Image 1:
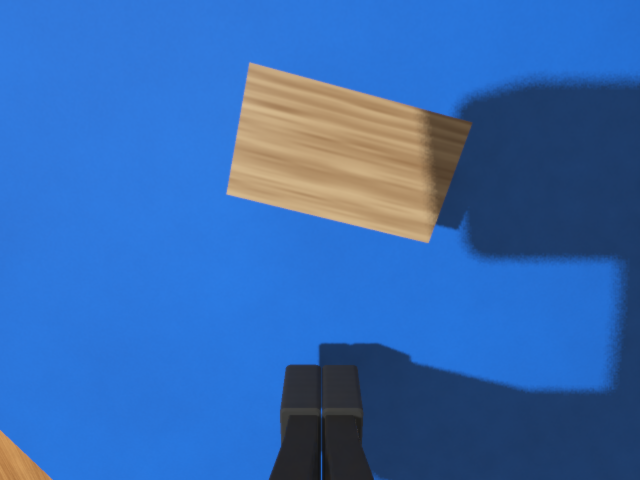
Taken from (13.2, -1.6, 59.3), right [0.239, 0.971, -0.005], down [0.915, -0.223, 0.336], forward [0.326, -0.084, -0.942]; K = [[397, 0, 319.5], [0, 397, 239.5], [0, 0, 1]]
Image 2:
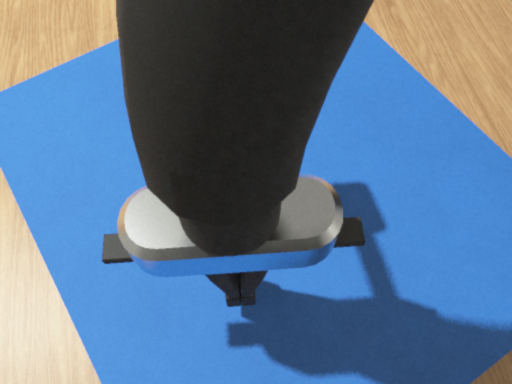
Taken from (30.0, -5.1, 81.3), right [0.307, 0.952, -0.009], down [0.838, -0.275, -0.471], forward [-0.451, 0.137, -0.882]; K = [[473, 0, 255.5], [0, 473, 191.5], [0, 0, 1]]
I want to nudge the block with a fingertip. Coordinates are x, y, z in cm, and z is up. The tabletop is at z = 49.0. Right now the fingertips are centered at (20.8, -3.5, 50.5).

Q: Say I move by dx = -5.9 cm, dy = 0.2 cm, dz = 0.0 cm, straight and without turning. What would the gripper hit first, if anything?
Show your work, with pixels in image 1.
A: Path of the gripper's tip: (321, 400) to (266, 194)
Height above the table: 1.5 cm to 1.4 cm
After 4.6 cm, a finger hits the block at (316, 200).
Answer: The block
